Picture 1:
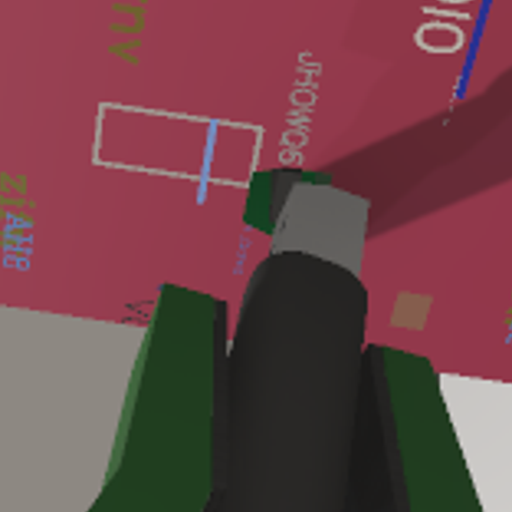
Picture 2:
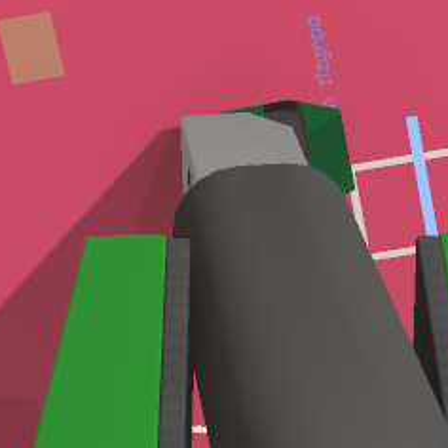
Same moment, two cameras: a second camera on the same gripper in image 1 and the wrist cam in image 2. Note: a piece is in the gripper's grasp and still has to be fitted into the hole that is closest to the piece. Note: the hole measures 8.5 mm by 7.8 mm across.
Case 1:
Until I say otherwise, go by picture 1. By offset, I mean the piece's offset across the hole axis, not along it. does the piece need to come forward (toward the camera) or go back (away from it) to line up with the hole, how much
forward, 1.0 mm

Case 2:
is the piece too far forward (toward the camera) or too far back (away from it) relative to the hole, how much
too far back, 1.0 mm

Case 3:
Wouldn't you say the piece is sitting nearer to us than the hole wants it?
No

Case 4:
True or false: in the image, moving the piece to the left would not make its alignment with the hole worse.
True

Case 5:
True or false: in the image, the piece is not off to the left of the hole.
True

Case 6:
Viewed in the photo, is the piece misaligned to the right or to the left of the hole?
Right

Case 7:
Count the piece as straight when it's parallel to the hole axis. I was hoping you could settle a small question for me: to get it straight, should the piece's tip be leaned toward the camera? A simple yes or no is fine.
No

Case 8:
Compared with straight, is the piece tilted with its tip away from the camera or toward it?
It's tilted with its tip toward the camera.

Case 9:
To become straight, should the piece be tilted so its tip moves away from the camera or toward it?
It should be tilted so its tip moves away from the camera.

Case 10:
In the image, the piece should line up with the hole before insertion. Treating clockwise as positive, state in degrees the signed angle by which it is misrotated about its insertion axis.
+10°

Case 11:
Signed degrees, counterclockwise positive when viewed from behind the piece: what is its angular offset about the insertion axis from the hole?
-10

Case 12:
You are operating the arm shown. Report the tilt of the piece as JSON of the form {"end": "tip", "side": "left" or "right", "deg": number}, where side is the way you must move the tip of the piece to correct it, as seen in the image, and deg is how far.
{"end": "tip", "side": "left", "deg": 7}

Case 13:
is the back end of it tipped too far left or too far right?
left

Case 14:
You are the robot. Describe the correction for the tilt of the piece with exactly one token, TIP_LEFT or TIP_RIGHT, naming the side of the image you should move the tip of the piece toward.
TIP_LEFT
